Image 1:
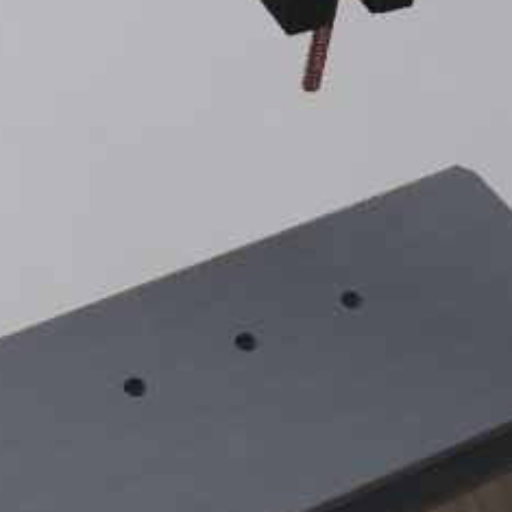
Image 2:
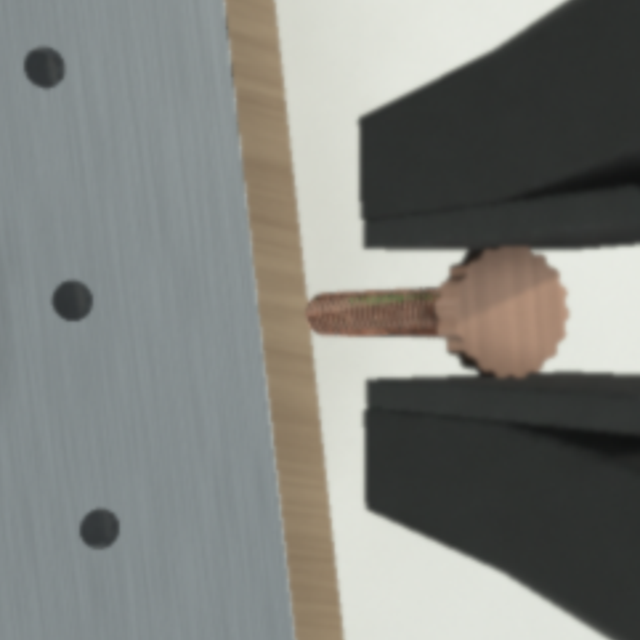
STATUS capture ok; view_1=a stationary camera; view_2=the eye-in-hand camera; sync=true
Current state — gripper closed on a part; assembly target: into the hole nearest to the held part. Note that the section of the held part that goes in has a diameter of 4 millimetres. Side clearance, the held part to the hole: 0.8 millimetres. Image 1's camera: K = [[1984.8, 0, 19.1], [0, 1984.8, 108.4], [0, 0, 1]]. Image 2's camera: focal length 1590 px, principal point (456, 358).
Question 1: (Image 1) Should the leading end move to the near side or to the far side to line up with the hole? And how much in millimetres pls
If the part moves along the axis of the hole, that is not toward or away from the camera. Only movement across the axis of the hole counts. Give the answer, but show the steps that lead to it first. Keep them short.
Image 1: leading end at (310, 87), hole at (246, 342)
Image 2: leading end at (324, 314), hole at (72, 300)
Let g be the gap along the axis, d the offset away from image 1's camera, and s the offset to the right in image 1
s ≈ 2.1 mm
In image 1 it looks 54.8 mm out along the axis: 0.67 g + 0.75 d = 54.8
In image 2 it looks 2.3 mm across the axis (down is positive): 0.64 d + 0.77 s = 2.3
Solving: g = 80.6 mm, d = 1.1 mm
Answer: 1.1 mm to the near side
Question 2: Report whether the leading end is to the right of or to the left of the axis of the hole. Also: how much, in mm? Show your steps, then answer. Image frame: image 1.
Leading end at (310, 87), hole at (246, 342)
Gap along the axis ≈ 81.1 mm
Pushed straight in, it lands at (255, 340)
Its miss has a component of 8.8 px right
Scale that way ≈ 4.26 px/mm
Offset = 8.8 / 4.26 = 2.1 mm
Answer: 2.1 mm right
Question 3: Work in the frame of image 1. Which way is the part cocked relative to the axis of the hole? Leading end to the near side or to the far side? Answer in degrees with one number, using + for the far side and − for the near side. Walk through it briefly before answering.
Leading end at (310, 87)
10 mm back along its center line: (318, 51)
If it were straight, that would be at (318, 51)
The difference has a component of 0.0 px to the far side
At about 3.11 px/mm, that's 0.0 / 3.11 = 0.0 mm
Its tail end leans asin(0.0 / 10) = 0° that way
Answer: 0
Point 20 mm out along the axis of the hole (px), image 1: (258, 285)
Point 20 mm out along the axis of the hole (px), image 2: (118, 298)
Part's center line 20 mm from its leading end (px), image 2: (431, 312)
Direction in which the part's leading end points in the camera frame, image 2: [-0.49, -0.02, 0.87]
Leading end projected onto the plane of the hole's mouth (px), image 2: (70, 318)
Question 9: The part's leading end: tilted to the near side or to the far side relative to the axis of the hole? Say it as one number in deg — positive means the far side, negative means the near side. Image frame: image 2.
0
